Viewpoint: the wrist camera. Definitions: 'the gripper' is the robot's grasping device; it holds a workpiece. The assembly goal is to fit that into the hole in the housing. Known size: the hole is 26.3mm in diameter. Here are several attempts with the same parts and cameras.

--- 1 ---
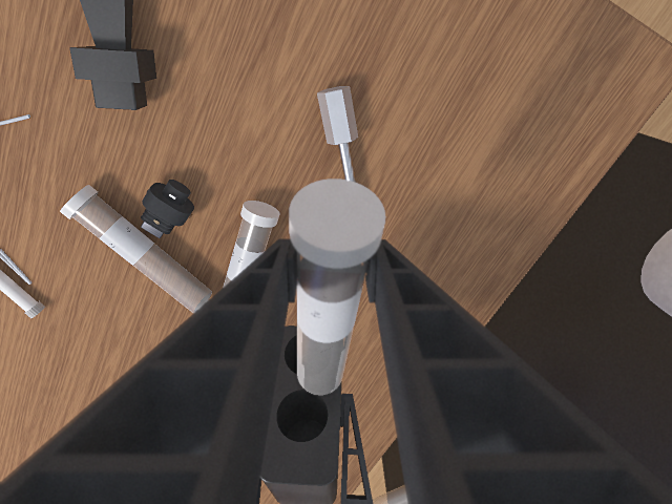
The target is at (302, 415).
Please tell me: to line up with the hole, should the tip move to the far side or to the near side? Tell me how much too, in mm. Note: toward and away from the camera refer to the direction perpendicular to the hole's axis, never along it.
14 mm to the near side
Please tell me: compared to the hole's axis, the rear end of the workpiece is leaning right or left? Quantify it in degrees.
3.6° right
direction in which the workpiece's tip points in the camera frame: [-0.07, 0.60, 0.80]
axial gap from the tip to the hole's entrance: 16 mm

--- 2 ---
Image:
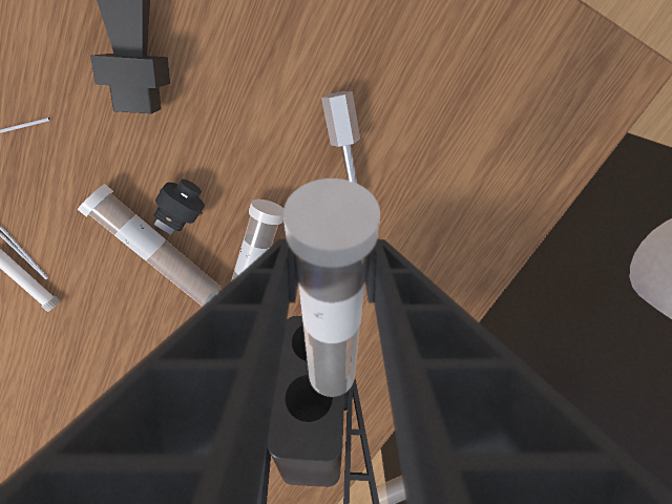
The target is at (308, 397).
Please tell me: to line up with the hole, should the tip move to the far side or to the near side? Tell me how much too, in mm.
1 mm to the near side
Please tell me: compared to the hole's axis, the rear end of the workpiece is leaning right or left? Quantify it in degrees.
0.0°
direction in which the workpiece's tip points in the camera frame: [-0.01, 0.60, 0.80]
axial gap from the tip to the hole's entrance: 28 mm

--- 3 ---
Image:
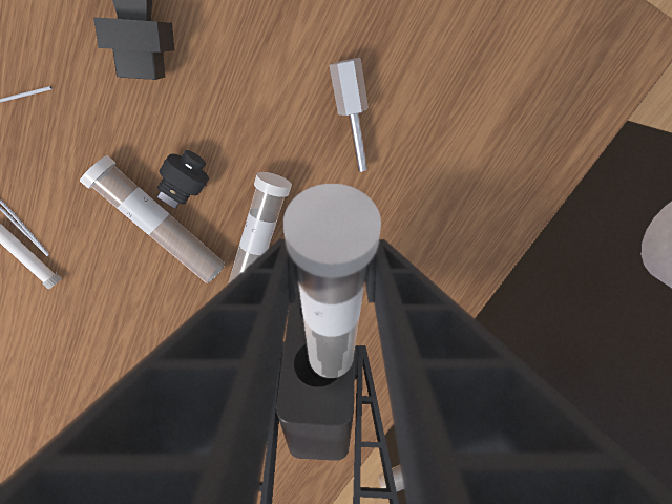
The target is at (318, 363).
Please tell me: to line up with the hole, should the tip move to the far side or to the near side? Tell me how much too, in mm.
1 mm to the far side
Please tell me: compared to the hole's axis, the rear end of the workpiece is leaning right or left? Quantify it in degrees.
0.0°
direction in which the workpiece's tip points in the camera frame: [-0.01, 0.52, 0.86]
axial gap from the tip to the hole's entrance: 10 mm

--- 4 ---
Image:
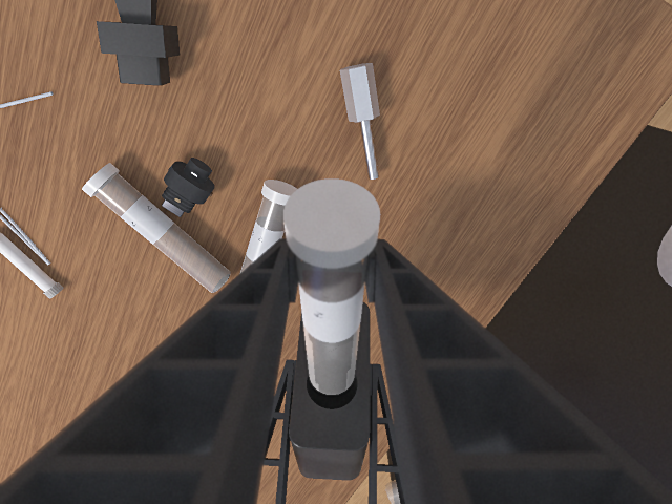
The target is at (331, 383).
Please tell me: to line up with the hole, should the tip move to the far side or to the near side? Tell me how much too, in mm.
3 mm to the near side
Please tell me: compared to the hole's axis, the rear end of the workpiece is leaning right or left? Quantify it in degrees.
0.0°
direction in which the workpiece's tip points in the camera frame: [-0.01, 0.60, 0.80]
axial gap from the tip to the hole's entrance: 7 mm

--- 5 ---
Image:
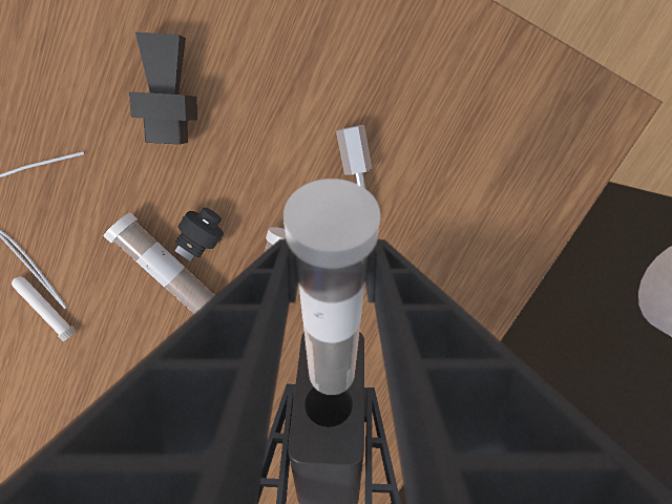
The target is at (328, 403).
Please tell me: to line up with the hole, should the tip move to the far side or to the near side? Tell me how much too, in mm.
1 mm to the near side
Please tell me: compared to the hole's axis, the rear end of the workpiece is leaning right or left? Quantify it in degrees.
0.2° right
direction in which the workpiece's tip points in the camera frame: [-0.01, 0.60, 0.80]
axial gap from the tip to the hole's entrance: 30 mm

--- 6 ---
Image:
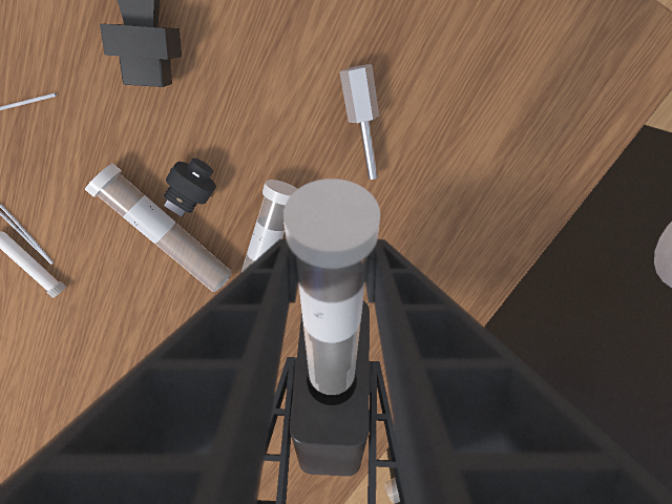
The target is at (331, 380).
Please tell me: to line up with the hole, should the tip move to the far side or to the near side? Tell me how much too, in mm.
0 mm
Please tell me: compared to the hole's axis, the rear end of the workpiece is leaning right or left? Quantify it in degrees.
0.0°
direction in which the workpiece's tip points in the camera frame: [-0.01, 0.60, 0.80]
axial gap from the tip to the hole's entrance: 10 mm

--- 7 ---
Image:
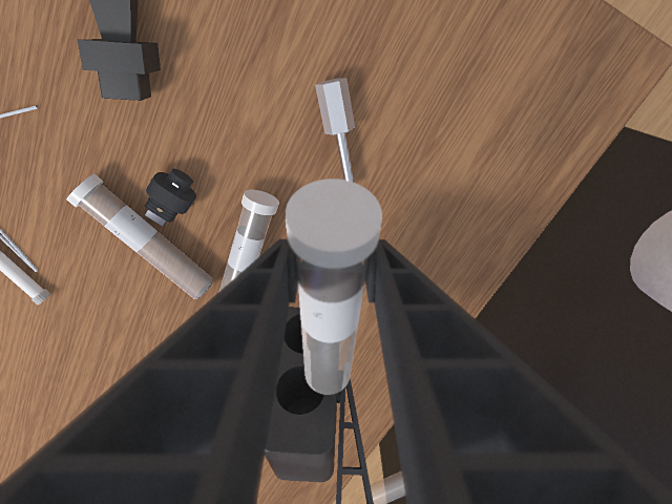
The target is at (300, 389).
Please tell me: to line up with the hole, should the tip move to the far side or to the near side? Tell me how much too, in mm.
0 mm
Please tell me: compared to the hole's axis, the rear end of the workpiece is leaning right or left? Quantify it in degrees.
1.2° right
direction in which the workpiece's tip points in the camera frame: [-0.03, 0.60, 0.80]
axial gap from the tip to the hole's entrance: 19 mm

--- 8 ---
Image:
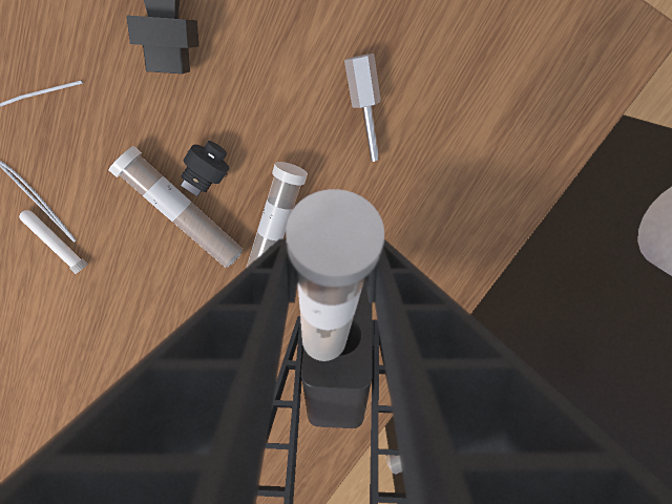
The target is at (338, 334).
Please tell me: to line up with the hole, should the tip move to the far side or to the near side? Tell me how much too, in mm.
13 mm to the far side
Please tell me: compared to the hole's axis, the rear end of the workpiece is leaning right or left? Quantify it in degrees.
2.4° right
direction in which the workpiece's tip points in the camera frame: [-0.05, 0.43, 0.90]
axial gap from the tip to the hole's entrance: 20 mm
